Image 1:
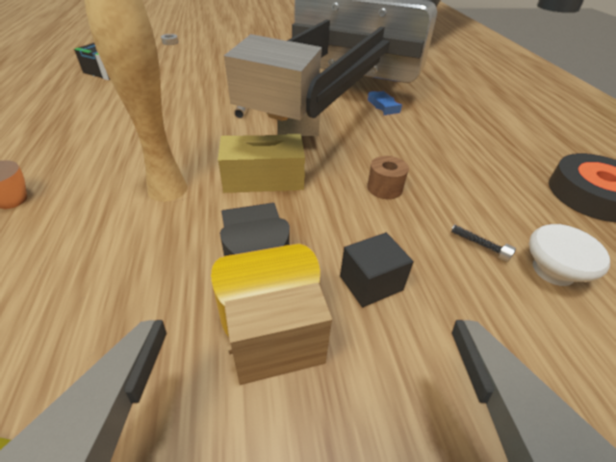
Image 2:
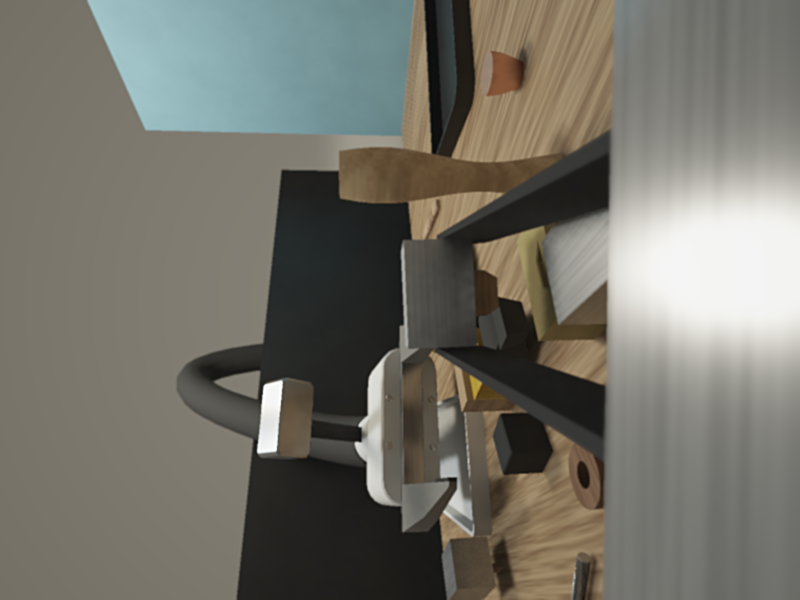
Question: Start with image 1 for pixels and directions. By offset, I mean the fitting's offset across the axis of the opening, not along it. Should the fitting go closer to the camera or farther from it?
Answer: Farther
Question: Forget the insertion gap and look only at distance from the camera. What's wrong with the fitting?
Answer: Too close to the camera.
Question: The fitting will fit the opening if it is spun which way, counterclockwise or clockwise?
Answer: counterclockwise
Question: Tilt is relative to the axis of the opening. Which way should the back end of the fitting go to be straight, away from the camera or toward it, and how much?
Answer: Away from the camera, 5 degrees.
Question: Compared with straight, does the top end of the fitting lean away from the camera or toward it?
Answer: toward
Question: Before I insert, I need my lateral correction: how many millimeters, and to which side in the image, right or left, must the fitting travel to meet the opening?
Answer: 7 mm, left
